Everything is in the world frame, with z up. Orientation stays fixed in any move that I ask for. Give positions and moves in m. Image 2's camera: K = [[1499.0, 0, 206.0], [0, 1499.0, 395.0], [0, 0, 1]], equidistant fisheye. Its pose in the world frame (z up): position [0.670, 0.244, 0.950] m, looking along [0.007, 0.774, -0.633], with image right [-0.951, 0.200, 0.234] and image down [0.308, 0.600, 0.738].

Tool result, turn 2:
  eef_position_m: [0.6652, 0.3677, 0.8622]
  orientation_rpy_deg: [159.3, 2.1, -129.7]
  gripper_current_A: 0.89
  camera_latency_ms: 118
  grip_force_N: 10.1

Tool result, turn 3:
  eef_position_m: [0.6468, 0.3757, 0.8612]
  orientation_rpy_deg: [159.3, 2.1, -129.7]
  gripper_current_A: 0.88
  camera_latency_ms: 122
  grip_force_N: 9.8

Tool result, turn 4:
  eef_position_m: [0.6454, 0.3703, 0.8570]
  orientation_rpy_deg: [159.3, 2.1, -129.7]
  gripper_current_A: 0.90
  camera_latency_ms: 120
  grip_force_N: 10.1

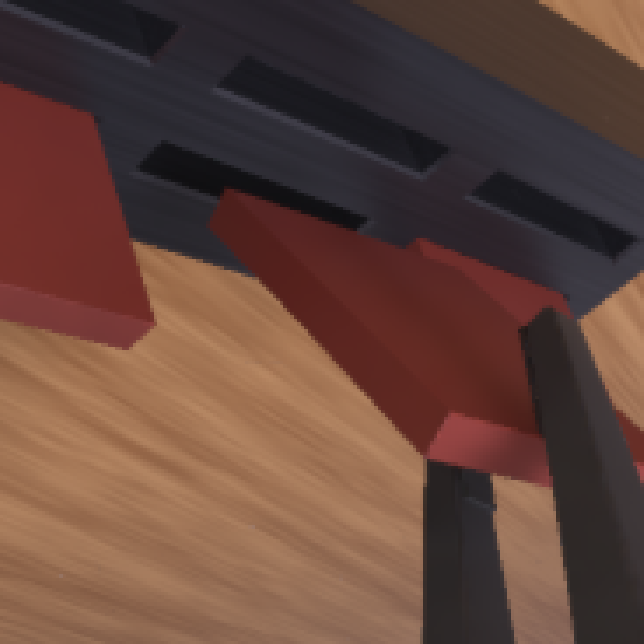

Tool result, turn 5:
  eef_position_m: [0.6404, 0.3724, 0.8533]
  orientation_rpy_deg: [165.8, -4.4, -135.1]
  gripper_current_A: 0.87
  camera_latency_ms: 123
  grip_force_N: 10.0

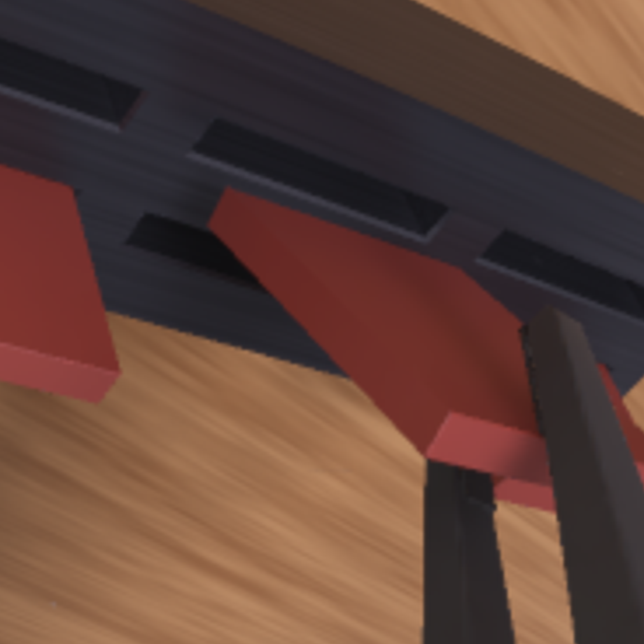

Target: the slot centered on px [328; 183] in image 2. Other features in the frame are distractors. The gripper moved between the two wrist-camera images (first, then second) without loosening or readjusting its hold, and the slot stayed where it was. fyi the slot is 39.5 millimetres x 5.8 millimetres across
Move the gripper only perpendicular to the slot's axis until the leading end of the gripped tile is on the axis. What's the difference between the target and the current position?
[-0.0016, -0.0025, 0.0000]
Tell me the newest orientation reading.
[165.8, -4.4, -135.1]
